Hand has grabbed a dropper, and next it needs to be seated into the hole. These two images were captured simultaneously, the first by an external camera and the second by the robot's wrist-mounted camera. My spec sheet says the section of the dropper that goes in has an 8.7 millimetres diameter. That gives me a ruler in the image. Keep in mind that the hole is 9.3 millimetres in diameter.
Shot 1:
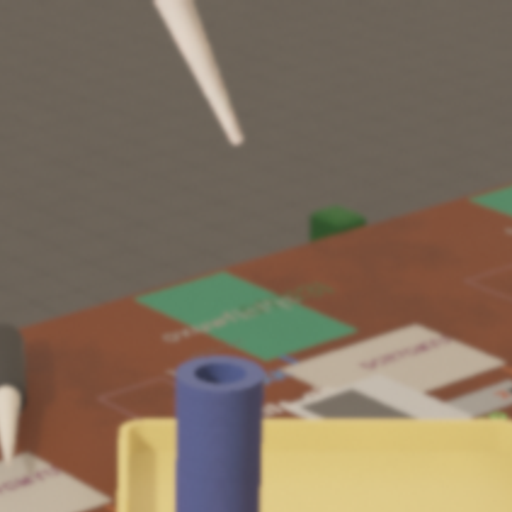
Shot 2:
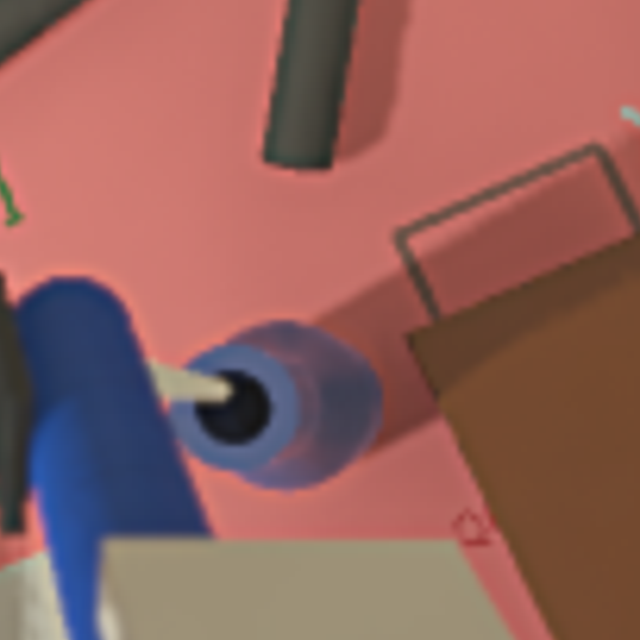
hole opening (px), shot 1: (220, 373)
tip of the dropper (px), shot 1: (237, 141)
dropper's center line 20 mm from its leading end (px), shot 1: (188, 32)
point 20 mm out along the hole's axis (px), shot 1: (222, 263)
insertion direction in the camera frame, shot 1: [0.01, 0.85, 0.52]
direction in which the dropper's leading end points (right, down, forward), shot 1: [0.43, 0.77, 0.47]
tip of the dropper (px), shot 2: (221, 389)
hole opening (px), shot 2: (233, 407)
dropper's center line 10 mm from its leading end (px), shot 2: (168, 382)
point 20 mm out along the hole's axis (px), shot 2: (215, 408)
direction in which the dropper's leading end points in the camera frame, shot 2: [0.67, 0.13, 0.73]
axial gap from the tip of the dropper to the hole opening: 40 mm
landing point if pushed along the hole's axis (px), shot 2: (256, 391)
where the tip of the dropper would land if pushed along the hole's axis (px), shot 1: (233, 367)
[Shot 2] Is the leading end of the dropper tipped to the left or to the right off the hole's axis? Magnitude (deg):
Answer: right, 25°
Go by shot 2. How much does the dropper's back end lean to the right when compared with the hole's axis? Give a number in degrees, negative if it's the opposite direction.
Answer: -25
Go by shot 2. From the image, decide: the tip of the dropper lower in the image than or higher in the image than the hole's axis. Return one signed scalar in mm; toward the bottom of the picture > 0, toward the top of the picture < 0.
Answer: -2
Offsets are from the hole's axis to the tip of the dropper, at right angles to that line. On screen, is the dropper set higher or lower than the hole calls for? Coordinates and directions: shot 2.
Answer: higher
